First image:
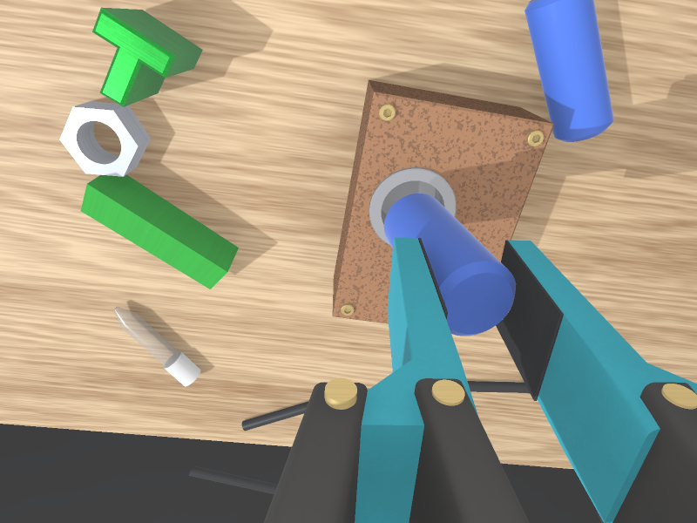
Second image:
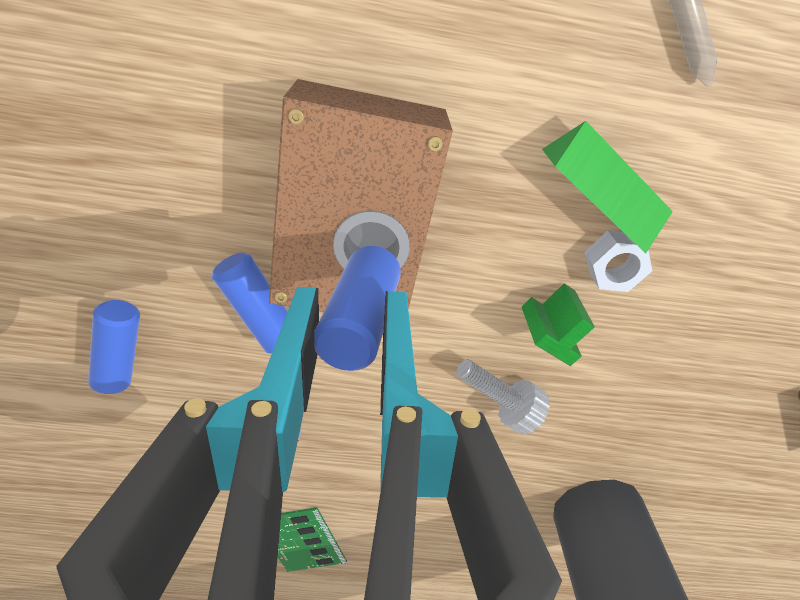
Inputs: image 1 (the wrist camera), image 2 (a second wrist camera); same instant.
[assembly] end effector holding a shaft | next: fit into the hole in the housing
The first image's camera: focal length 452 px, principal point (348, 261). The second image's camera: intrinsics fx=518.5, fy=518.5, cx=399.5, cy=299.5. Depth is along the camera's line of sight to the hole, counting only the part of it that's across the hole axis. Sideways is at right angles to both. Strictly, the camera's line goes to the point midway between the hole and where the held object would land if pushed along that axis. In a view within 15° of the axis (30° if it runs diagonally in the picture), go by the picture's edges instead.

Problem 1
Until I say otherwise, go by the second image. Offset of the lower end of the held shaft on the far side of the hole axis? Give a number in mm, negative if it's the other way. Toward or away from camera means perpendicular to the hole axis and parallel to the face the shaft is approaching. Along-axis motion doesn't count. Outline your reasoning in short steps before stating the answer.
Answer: The second image: tip at (375, 267), hole at (371, 247)
The first image: tip at (413, 221), hole at (412, 211)
Let g be the gap along the axis, d the offset away from the second image's camera, and s the offset to the right in the second image
s ≈ 2.1 mm
In the second image it looks 7.6 mm out along the axis: 0.47 g + 0.88 d - 0.01 s = 7.6
In the first image it looks 3.1 mm out along the axis: 0.4 g - 0.82 d - 0.41 s = 3.1
Solving: g = 13.2 mm, d = 1.6 mm
So: +1.6

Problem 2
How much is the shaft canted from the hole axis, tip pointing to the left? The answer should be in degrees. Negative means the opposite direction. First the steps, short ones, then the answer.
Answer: Tip at (375, 267)
50 mm back along its center line: (345, 344)
If it were straight, that would be at (369, 345)
The difference has a component of 24.8 px to the left
At about 3.14 px/mm, that's 24.8 / 3.14 = 7.9 mm
Its rear end leans asin(7.9 / 50) = 9° that way, so its tip points to the right
So: -9

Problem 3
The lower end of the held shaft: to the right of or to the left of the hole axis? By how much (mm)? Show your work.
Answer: Tip at (375, 267), hole at (371, 247)
Gap along the axis ≈ 13.3 mm
Pushed straight in, it lands at (376, 251)
Its miss has a component of 4.9 px to the right
Scale that way ≈ 2.39 px/mm
Offset = 4.9 / 2.39 = 2.1 mm
So: 2.1 mm right

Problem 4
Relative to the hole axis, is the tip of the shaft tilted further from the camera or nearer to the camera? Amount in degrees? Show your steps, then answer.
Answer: If it were straight, the shaft would be seen about 30° from end-on
It's seen about 32° from end-on
Its rear end leans 32 - 30 = 2° further from the camera, so its tip points nearer to the camera
So: 2° nearer
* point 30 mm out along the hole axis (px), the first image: (426, 247)
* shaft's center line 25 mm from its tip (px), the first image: (438, 253)
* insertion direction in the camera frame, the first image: [-0.02, -0.47, 0.88]
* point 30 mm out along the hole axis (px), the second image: (368, 285)
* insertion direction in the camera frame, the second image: [-0.01, -0.55, 0.84]
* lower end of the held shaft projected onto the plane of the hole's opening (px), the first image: (407, 207)

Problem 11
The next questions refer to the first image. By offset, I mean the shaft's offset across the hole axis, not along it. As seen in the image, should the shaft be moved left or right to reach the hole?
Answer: Right

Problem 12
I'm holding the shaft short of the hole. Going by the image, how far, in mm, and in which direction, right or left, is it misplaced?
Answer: 1.1 mm, left

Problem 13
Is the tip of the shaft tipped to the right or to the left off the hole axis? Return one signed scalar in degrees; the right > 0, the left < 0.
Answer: -9

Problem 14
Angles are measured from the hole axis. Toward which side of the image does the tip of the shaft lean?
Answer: Left
